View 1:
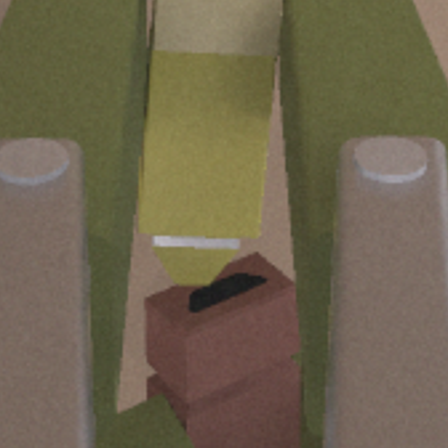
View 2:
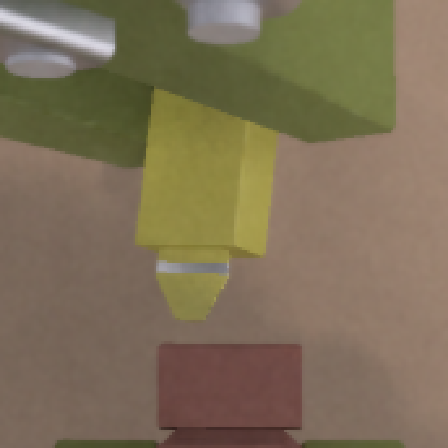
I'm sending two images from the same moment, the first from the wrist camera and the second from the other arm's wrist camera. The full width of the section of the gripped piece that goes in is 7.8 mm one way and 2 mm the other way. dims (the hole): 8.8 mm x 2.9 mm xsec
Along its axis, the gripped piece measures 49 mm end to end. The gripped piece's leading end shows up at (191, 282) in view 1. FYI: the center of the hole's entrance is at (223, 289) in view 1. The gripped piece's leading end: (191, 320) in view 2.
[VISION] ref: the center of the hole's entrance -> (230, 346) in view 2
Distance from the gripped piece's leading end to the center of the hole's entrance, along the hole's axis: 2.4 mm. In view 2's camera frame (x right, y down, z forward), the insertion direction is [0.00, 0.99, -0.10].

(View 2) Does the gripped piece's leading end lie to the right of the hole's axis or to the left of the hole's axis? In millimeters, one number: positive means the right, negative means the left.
-3.6
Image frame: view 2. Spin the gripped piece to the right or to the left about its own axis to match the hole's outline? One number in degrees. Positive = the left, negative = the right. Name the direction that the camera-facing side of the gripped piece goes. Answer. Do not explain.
-31
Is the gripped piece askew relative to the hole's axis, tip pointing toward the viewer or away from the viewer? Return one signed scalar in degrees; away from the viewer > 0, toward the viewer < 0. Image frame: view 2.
0
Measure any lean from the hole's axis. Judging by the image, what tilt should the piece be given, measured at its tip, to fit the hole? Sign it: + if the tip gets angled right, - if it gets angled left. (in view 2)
6°
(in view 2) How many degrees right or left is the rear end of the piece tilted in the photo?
6° right.
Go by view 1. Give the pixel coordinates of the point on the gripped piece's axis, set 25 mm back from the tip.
(213, 31)
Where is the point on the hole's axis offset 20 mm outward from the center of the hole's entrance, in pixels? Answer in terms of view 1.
(221, 100)
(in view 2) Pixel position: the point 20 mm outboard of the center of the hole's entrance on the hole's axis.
(230, 133)
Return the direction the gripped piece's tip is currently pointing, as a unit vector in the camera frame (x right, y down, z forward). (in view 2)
[-0.11, 0.99, -0.10]
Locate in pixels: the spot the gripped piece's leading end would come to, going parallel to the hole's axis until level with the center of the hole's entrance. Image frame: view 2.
(191, 346)
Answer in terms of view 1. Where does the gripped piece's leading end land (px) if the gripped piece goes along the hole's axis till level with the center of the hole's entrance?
(191, 304)
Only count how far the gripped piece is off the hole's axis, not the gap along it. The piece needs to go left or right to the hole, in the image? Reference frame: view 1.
Right
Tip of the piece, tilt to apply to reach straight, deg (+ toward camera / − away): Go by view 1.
-3°
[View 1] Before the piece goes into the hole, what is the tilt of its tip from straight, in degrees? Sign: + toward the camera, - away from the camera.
+3°
